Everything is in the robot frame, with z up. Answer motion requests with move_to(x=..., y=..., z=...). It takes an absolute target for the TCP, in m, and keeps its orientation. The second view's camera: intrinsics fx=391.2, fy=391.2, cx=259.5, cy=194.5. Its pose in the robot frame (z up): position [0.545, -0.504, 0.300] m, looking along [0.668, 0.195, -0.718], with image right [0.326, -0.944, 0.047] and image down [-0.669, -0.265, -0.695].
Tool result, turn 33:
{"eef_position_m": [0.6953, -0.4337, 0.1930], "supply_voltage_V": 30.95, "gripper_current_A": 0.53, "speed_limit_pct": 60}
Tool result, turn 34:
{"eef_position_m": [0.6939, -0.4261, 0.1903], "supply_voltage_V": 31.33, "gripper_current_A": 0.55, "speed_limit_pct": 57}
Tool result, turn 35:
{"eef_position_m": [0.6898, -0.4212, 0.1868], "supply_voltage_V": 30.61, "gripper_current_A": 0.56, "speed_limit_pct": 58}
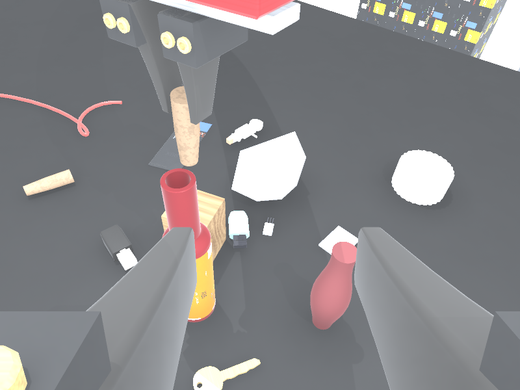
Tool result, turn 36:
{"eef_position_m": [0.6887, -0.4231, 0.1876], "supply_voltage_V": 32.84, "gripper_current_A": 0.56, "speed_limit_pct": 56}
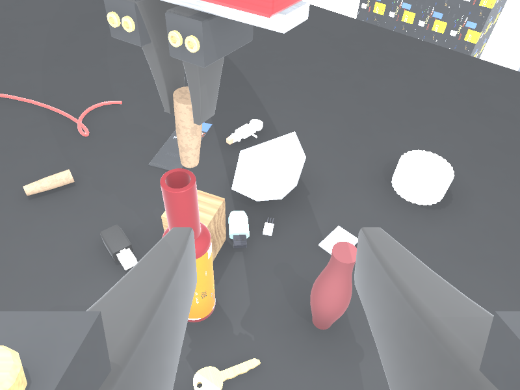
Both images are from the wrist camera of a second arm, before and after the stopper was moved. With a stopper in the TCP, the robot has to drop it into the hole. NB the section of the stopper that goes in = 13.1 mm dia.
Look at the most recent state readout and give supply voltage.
32.84 V
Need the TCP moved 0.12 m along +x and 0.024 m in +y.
move_to(x=0.8087, y=-0.3991, z=0.1876)
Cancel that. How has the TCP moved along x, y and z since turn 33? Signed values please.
[-0.0066, 0.0106, -0.0054]
